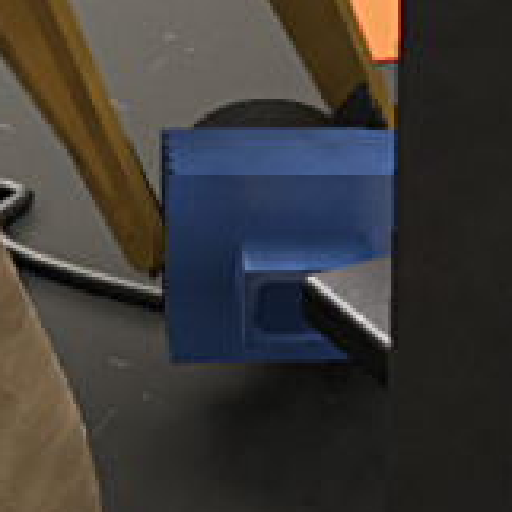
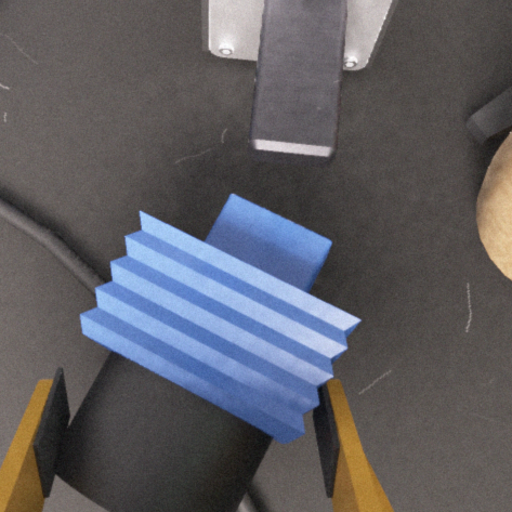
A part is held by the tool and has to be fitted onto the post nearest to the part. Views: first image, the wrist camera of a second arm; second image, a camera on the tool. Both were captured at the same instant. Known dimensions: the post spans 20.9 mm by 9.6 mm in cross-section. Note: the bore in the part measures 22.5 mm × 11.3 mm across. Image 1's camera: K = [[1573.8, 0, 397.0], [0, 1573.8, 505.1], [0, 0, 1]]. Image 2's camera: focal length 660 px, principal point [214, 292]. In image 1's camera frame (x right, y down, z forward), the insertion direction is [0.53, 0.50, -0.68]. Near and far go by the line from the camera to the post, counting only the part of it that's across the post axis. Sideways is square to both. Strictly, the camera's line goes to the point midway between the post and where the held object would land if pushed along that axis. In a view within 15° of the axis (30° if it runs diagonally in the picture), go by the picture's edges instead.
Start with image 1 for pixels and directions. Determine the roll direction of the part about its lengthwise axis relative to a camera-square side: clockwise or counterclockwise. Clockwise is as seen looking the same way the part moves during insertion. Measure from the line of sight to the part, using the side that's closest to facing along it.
Counterclockwise

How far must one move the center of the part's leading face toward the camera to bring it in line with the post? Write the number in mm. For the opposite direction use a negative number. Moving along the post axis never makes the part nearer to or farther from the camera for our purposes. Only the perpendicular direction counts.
8

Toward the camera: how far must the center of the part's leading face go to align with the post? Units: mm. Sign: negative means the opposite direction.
8

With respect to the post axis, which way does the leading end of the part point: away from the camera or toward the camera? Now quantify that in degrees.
17.0° toward

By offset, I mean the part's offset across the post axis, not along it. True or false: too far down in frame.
True

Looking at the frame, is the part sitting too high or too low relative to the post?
Too low

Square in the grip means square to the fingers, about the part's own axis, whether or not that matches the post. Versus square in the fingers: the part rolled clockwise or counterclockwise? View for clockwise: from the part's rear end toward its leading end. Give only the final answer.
Counterclockwise

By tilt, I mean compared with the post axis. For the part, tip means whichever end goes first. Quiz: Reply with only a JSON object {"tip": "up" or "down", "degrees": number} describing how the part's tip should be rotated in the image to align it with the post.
{"tip": "up", "degrees": 13.7}

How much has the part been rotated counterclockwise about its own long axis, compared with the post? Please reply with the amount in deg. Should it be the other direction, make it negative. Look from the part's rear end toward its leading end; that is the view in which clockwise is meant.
3.6

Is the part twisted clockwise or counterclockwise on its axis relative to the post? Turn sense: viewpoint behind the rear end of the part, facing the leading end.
Counterclockwise
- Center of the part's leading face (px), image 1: [313, 307]
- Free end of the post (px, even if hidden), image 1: [347, 285]
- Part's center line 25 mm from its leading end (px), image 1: [296, 255]
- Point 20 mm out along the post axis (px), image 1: [294, 243]
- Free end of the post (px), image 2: [290, 158]
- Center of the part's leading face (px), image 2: [280, 226]
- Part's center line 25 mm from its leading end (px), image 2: [233, 314]
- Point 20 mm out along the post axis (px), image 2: [283, 238]
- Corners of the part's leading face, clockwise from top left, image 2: [230, 191], [333, 240], [326, 258], [233, 214]
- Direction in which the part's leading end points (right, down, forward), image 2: [0.47, -0.87, 0.17]
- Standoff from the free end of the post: 13 mm
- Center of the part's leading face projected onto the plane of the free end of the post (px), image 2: [284, 177]
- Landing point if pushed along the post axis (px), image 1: [348, 336]

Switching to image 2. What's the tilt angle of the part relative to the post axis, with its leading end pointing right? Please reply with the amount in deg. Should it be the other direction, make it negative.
21.6

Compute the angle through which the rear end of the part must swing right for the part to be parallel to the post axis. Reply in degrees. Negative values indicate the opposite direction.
21.6
